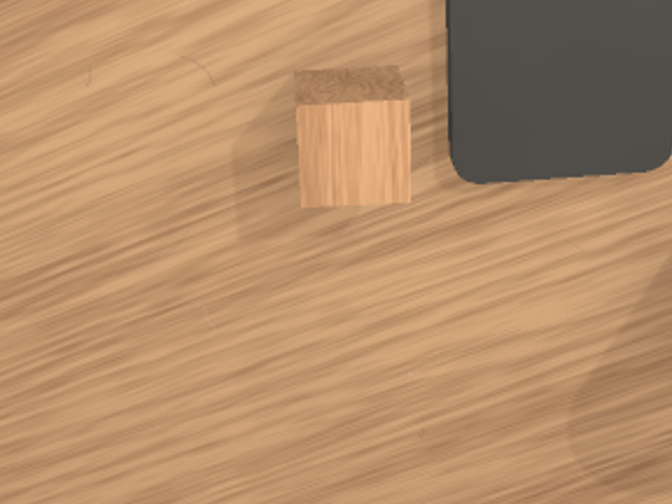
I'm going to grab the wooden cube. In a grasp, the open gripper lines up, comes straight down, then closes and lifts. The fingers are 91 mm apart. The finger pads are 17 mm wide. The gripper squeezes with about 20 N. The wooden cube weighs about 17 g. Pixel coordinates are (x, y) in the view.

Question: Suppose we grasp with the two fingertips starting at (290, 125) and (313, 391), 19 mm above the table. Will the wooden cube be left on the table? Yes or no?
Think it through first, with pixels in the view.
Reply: Way in: a finger hits the wooden cube at (315, 136).
Answer: Yes
